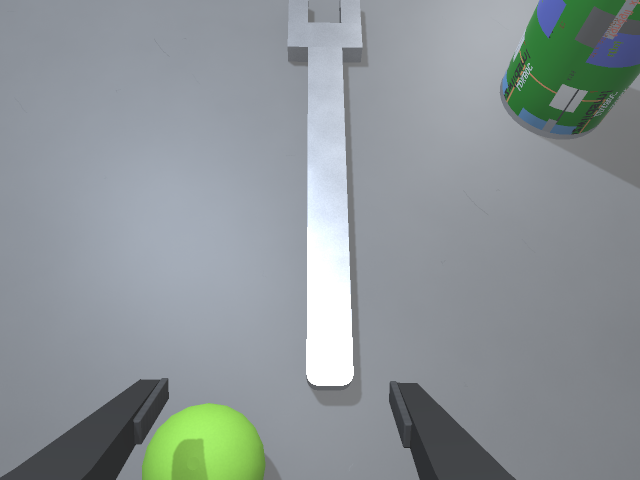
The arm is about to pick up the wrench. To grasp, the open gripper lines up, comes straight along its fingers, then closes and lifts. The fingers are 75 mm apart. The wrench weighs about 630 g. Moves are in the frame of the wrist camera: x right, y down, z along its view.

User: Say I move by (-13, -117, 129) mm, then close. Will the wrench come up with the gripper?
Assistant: No

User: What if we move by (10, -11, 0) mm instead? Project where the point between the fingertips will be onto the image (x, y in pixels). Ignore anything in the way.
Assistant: (307, 358)

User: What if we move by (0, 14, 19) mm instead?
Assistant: (283, 411)

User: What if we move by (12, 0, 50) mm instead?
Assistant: (316, 356)

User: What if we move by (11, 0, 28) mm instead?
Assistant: (313, 369)
